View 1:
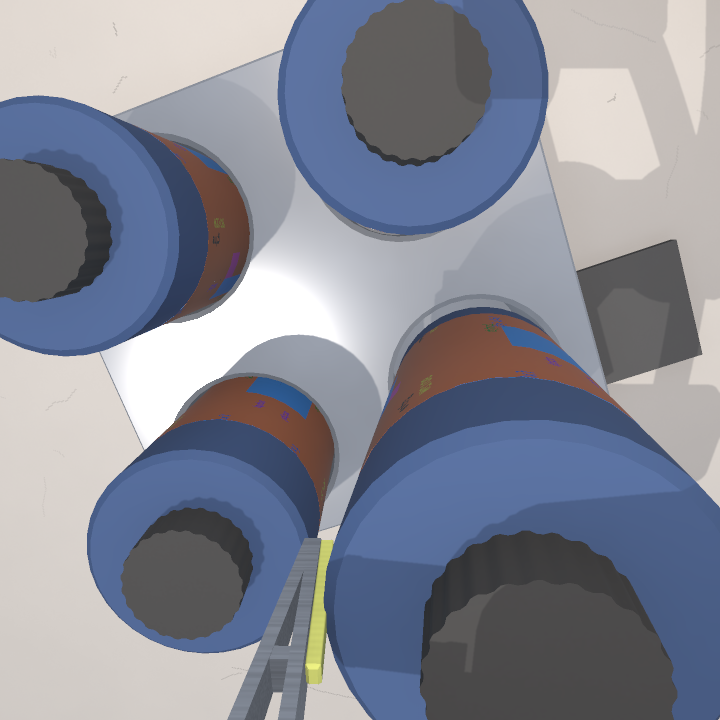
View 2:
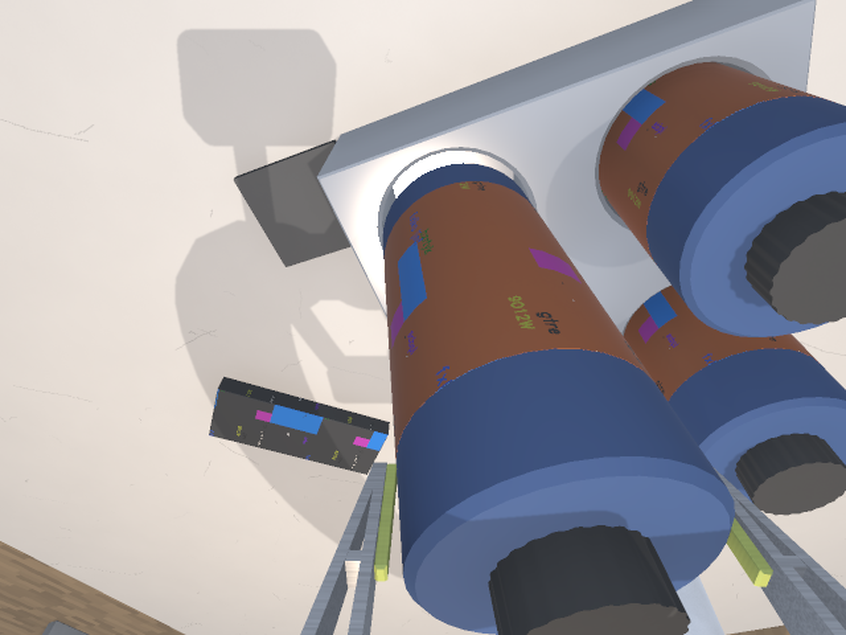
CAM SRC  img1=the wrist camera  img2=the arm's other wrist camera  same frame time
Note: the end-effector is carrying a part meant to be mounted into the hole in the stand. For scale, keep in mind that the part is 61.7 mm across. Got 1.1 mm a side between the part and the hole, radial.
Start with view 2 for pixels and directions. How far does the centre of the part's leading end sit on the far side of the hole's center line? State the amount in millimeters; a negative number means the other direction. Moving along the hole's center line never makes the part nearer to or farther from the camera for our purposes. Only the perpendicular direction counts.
0
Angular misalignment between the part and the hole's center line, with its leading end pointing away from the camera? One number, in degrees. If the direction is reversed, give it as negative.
-1.3
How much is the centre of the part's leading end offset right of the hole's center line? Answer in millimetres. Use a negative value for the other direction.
0
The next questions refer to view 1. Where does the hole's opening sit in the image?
(477, 383)
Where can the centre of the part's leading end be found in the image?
(480, 390)
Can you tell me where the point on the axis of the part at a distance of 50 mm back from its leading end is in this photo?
(489, 435)
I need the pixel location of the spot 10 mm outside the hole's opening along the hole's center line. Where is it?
(481, 390)
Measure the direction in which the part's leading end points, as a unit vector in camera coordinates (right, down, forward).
[0.14, -0.21, 0.97]
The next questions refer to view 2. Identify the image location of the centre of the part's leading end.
(457, 236)
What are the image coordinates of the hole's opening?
(456, 228)
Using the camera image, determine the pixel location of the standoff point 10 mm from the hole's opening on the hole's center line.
(457, 239)
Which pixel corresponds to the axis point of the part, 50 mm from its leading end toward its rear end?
(481, 307)
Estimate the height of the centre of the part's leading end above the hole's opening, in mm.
8 mm
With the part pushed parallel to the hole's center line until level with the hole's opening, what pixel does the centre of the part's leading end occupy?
(457, 227)
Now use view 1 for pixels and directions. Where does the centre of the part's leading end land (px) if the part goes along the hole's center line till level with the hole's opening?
(476, 384)
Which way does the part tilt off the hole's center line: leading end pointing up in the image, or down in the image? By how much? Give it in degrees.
down, 0.5 deg
